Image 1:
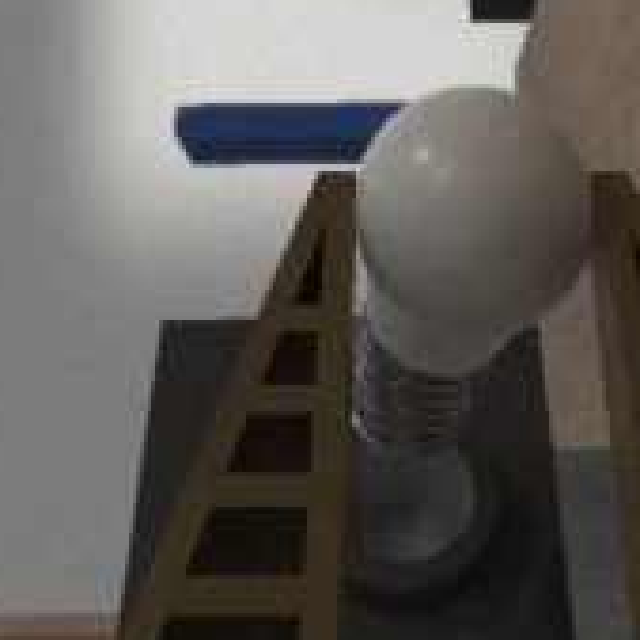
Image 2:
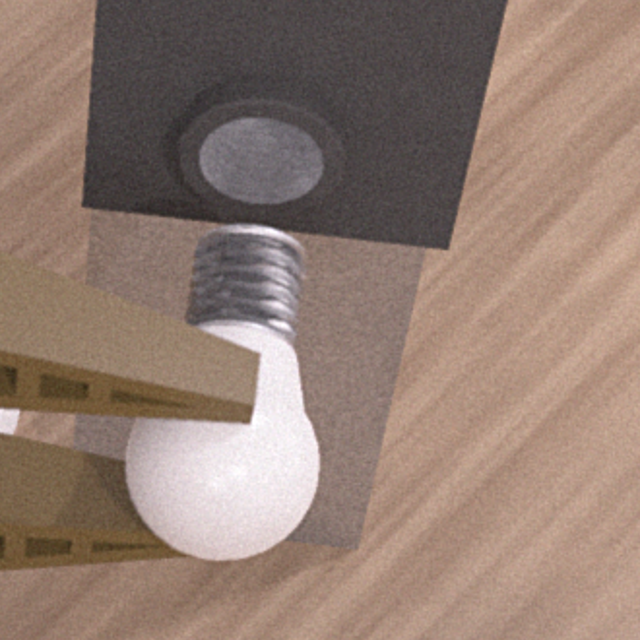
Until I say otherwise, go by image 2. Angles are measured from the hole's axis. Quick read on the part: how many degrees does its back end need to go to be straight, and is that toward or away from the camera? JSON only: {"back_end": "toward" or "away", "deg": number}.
{"back_end": "toward", "deg": 13.2}
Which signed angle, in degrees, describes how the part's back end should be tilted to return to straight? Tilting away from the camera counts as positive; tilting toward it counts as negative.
-13.2°
